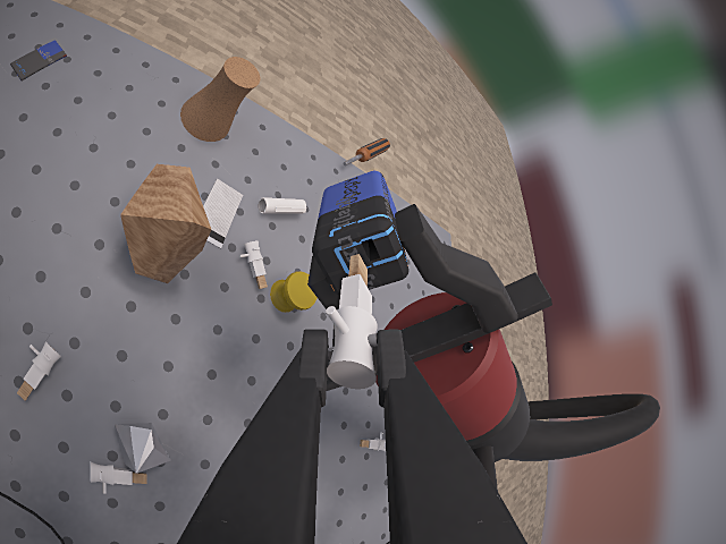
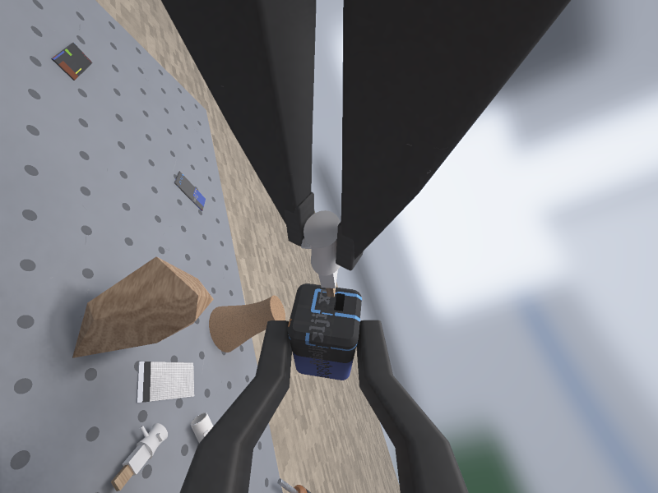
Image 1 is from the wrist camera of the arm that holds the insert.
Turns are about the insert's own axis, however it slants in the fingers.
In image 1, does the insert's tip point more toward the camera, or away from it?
Away
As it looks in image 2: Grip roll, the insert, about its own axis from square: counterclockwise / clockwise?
Counterclockwise
